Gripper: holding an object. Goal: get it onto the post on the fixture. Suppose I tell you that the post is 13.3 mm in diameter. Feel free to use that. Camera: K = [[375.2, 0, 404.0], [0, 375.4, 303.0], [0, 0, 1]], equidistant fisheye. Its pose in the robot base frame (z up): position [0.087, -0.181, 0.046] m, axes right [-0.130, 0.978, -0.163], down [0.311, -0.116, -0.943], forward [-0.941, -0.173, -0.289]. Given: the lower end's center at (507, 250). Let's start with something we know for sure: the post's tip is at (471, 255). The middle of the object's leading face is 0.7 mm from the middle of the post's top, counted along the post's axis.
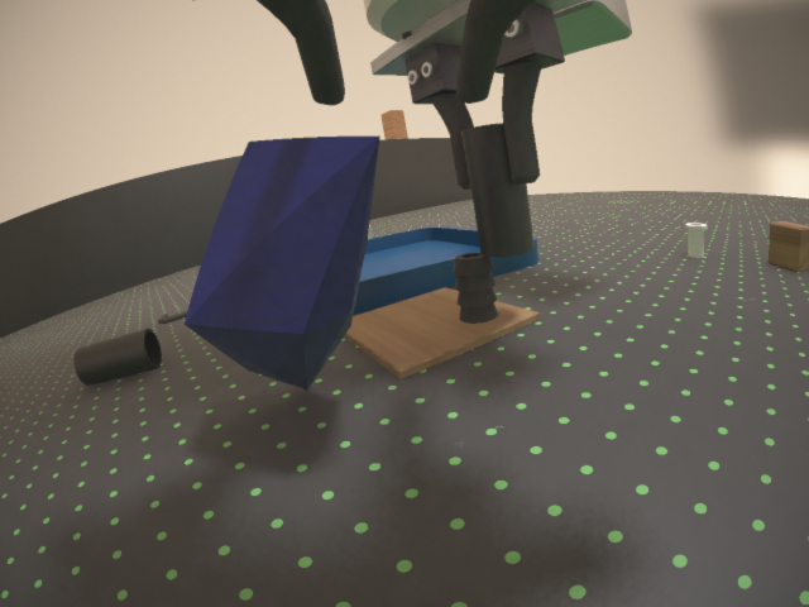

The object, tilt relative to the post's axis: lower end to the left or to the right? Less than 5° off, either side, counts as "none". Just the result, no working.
none

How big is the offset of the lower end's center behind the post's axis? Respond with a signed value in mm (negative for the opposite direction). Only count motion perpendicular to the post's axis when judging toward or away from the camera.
-1.7

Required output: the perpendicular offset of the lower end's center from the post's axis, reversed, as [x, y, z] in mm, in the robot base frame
[-2.5, -11.2, 0.0]

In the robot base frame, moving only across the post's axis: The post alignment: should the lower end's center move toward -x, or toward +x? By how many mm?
-x, 2.5 mm

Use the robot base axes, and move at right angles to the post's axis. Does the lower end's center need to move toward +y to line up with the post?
No

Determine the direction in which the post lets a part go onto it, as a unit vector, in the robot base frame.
[0.00, 0.00, -1.00]

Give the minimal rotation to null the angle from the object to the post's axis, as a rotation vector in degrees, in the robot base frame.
[-1, -1, 0]

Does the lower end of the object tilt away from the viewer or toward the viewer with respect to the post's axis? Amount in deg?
Away, 1°

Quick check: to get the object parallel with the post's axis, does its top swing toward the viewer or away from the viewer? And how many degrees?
Away, 1°
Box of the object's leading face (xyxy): [480, 244, 534, 257]
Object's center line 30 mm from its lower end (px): (493, 153)
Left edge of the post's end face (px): (455, 257)
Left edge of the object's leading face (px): (480, 253)
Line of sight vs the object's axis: 78°
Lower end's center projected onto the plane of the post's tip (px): (507, 252)
